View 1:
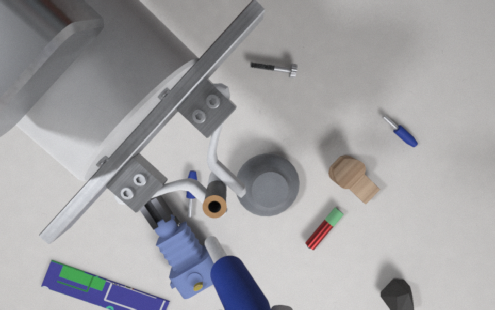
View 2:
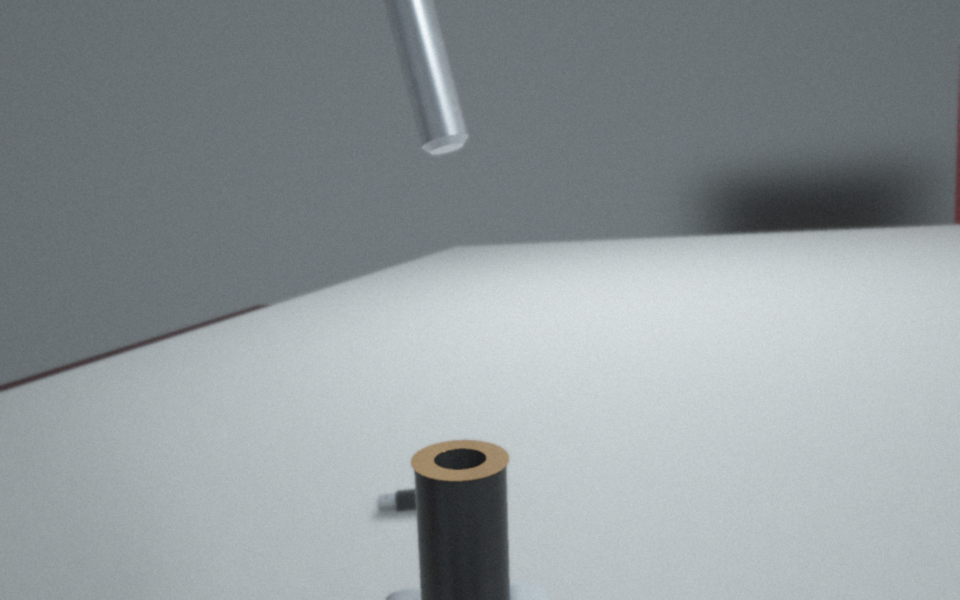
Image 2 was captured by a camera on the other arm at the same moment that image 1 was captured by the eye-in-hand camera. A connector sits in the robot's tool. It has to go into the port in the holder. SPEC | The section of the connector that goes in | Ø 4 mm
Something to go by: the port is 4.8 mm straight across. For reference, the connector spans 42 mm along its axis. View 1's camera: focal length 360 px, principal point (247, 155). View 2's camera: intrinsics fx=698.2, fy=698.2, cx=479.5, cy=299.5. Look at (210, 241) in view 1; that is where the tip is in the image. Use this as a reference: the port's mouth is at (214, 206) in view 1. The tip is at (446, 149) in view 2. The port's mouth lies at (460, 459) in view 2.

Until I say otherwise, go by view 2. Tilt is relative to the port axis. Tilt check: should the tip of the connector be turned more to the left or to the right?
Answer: left

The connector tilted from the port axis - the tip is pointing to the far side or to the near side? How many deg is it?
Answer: 11° to the near side

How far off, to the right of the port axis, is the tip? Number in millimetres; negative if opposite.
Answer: -0.1

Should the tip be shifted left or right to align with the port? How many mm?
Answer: 0.1 mm right
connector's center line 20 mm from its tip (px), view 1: (229, 276)
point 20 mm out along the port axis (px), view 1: (211, 230)
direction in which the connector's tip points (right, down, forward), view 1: [-0.32, -0.19, 0.93]
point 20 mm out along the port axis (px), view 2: (451, 237)
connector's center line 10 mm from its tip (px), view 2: (416, 32)
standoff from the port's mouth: 27.3 mm
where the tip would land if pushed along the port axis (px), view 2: (459, 458)
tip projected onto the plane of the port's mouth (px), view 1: (215, 206)

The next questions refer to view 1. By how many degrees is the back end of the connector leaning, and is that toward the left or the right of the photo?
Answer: 16°, toward the right.
